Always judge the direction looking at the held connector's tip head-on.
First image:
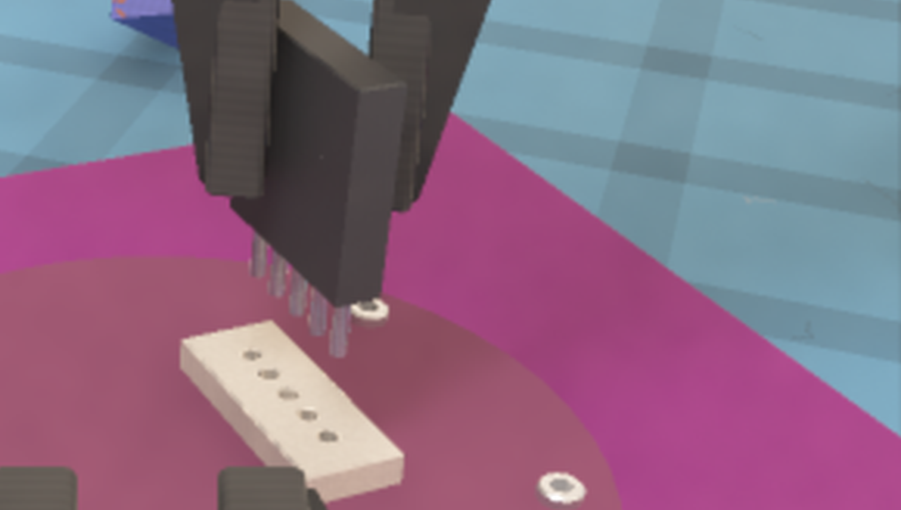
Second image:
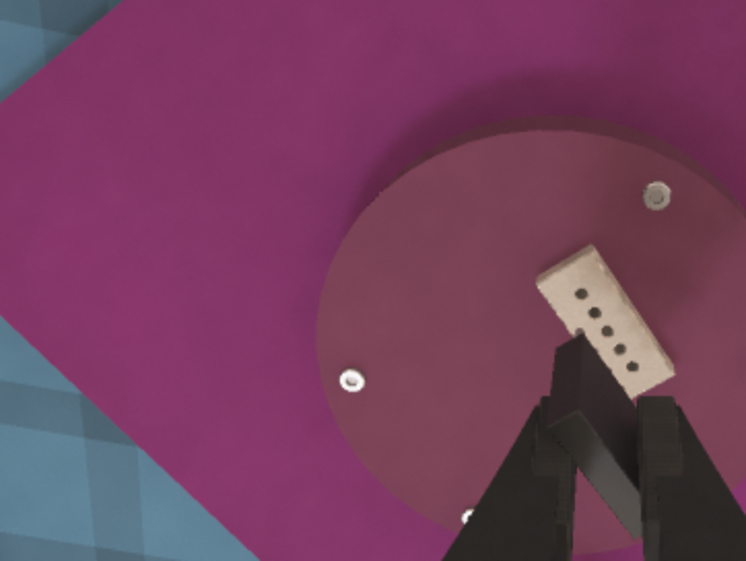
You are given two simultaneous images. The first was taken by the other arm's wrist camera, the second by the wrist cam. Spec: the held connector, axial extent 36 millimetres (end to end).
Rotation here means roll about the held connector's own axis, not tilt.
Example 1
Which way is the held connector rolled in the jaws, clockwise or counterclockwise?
clockwise
